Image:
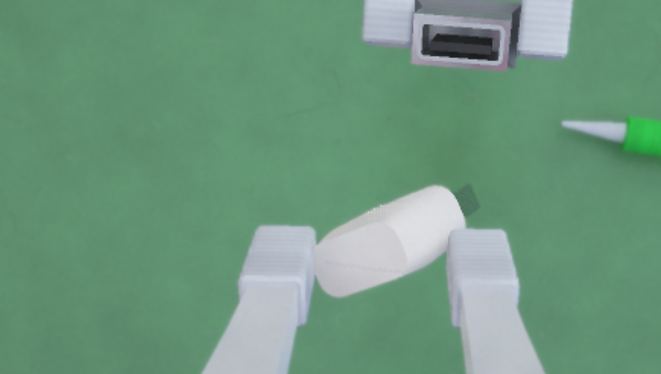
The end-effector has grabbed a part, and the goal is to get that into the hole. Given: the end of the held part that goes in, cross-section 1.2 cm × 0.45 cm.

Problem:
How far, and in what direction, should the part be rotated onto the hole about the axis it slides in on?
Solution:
30 degrees clockwise
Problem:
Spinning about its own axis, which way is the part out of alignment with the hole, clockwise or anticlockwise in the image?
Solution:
It's out anticlockwise.
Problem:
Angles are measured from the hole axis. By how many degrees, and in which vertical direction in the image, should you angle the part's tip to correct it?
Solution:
2° up
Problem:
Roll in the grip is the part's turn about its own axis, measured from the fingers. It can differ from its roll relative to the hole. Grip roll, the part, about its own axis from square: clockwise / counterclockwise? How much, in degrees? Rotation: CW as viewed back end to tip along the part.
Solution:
counterclockwise, 27 deg
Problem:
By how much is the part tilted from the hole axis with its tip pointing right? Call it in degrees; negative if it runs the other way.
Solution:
19
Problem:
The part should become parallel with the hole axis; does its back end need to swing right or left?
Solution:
right
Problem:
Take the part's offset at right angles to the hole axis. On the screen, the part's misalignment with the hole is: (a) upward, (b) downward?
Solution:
(b) downward
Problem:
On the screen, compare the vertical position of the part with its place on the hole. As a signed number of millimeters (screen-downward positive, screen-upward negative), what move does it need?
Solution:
-25.8 mm
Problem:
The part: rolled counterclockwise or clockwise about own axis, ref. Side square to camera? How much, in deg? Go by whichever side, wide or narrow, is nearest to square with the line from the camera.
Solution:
clockwise, 10 deg
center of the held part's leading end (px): (444, 206)
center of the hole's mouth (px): (460, 42)
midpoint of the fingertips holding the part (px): (381, 249)
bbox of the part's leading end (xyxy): [410, 182, 481, 230]
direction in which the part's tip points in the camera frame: [0.41, -0.31, 0.86]
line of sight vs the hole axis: 7 deg
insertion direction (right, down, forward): [0.09, -0.37, 0.92]
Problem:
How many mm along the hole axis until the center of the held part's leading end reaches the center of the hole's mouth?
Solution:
Hard to tell from nearly end-on: roughly 1 to 16 mm. A look from the side would help.
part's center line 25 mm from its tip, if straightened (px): (431, 260)
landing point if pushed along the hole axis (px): (446, 200)
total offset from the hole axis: 25.9 mm
